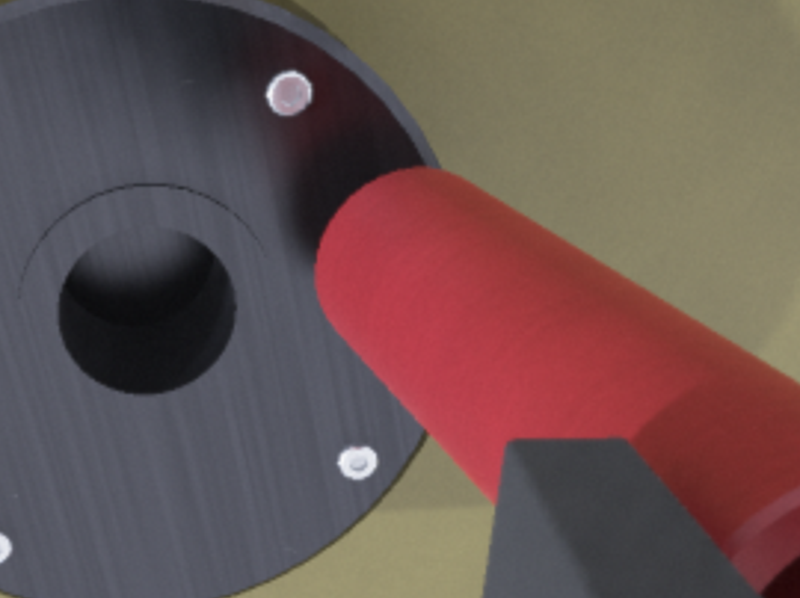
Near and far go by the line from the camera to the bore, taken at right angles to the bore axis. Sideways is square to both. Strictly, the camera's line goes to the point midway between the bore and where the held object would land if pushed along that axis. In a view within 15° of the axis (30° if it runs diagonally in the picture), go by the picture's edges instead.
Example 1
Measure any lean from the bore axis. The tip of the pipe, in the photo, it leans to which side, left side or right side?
left
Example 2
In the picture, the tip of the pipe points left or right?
left
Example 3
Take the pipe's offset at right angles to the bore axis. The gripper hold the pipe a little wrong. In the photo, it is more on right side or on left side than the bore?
Right side
